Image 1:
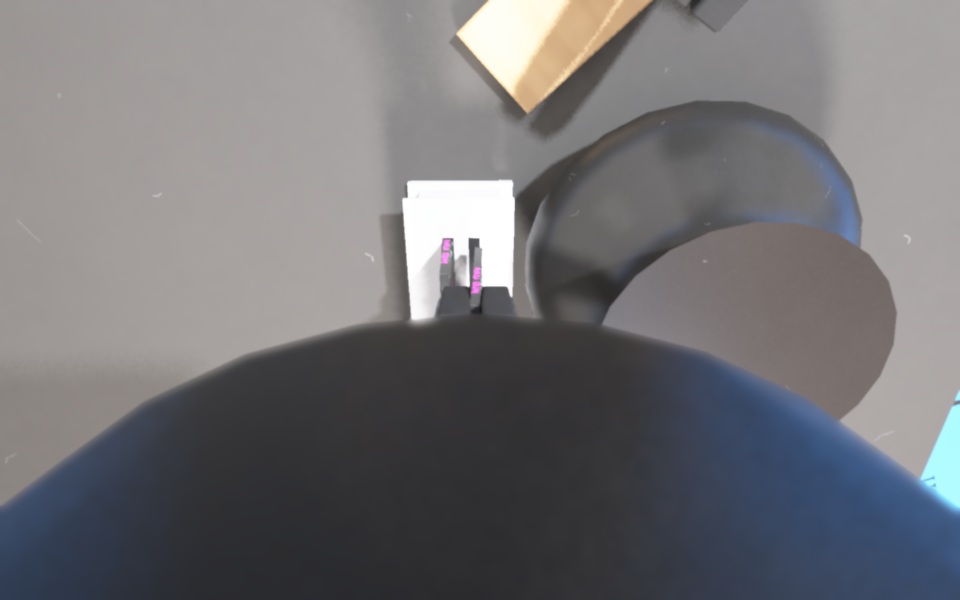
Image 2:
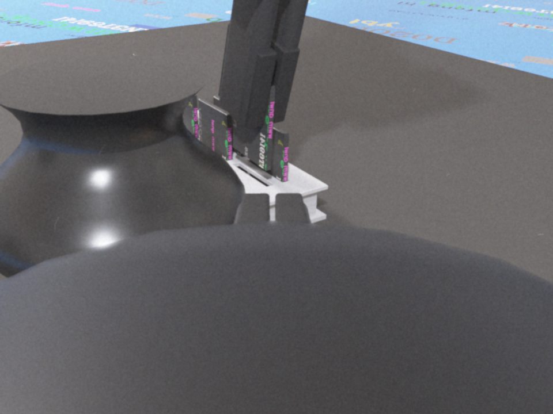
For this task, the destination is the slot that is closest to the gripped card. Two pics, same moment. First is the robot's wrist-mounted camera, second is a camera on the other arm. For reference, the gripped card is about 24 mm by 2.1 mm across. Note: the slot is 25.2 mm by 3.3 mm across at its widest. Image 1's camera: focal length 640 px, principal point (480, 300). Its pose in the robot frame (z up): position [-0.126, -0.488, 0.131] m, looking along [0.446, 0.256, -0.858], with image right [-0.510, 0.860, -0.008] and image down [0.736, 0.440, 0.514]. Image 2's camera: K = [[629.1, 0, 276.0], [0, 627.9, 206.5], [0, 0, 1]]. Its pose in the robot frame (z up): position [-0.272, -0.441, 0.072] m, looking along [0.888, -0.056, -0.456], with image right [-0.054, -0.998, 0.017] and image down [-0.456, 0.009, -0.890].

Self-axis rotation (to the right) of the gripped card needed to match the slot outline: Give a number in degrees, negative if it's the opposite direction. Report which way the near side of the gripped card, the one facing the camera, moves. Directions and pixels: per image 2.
0
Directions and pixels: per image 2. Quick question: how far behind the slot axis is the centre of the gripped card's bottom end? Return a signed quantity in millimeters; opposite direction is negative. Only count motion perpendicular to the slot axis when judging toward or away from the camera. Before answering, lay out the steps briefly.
Image 2: leading end at (251, 158), slot at (252, 173)
Image 1: leading end at (479, 287), slot at (474, 278)
Let g be the gap along the axis, d the offset away from image 2's camera, and s the offset to the right in image 2
s ≈ -0.5 mm
In image 2 it looks 5.9 mm out along the axis: 0.91 g + 0.41 d = 5.9
In image 1 it looks 2.5 mm out along the axis: 0.48 g + 0.76 d - 0.44 s = 2.5
Solving: g = 7.2 mm, d = -1.5 mm
So: -1.5
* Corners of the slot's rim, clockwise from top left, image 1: (467, 237), (479, 237), (480, 315), (469, 315)
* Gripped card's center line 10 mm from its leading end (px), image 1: (477, 305)
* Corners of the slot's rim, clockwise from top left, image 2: (232, 163), (239, 162), (274, 184), (266, 186)
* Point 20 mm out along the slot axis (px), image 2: (252, 125)
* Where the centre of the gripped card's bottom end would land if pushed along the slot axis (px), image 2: (251, 175)
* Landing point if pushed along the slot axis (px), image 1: (479, 274)
